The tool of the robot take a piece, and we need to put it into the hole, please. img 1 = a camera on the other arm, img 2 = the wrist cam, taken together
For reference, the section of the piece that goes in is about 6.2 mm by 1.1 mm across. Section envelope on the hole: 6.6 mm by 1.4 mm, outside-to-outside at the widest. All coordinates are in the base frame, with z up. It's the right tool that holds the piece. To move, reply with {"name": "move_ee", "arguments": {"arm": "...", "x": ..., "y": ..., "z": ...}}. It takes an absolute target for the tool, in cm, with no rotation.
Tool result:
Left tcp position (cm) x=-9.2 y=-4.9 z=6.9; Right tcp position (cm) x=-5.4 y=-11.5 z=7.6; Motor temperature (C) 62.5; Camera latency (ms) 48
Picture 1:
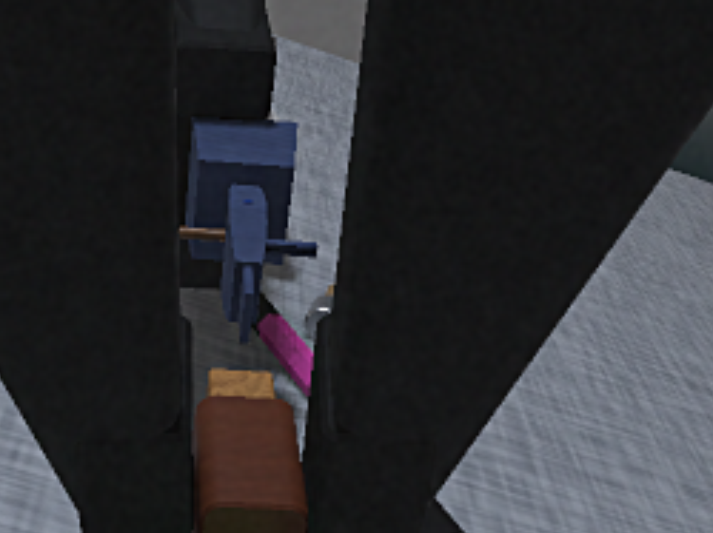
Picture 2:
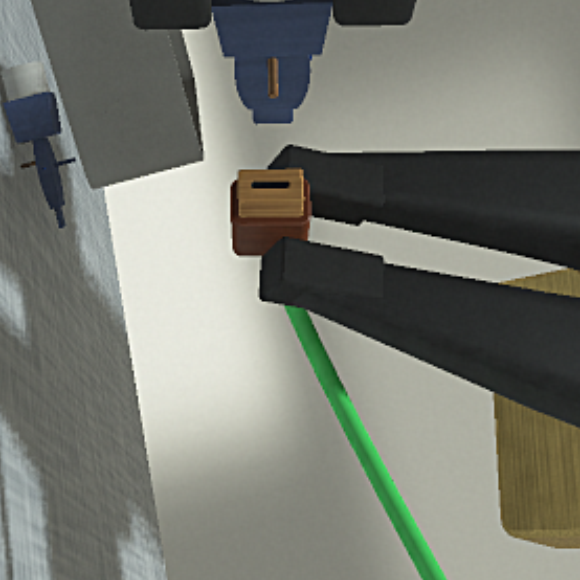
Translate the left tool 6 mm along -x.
{"name": "move_ee", "arguments": {"arm": "left", "x": -9.8, "y": -4.9, "z": 6.9}}
